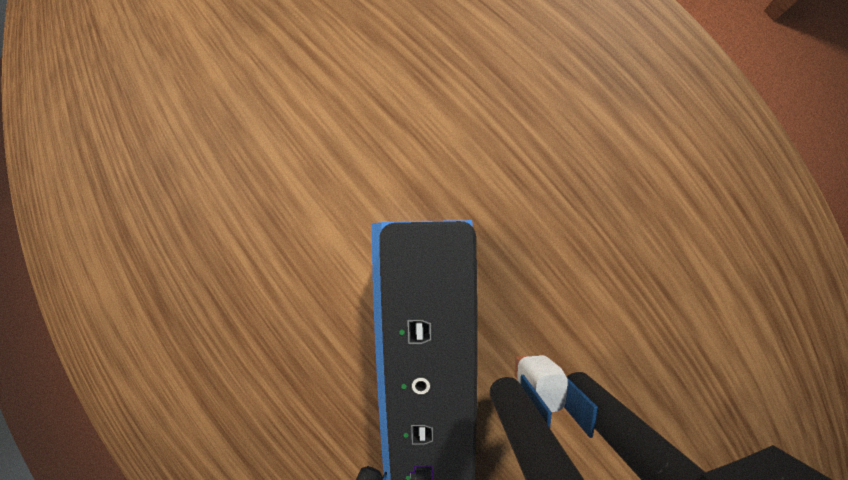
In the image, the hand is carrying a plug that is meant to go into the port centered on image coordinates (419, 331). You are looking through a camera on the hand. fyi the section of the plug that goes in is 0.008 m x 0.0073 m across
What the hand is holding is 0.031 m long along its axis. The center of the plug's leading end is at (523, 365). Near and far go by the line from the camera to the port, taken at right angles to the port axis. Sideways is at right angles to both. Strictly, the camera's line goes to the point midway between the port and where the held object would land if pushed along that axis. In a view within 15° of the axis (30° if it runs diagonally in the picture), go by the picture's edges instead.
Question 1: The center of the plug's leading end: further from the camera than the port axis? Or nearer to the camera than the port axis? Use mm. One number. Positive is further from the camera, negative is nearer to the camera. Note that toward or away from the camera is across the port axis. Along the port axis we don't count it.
29.0
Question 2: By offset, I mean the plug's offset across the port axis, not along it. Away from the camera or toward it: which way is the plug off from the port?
away
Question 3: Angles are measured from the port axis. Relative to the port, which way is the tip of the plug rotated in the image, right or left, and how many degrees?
Left, 2 degrees
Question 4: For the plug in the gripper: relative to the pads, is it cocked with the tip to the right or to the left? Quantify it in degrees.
left, 2°
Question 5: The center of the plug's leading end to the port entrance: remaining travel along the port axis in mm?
Unclear from nearly end-on: roughly 0 to 8 mm. A side view would settle it.
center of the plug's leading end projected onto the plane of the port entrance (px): (521, 362)
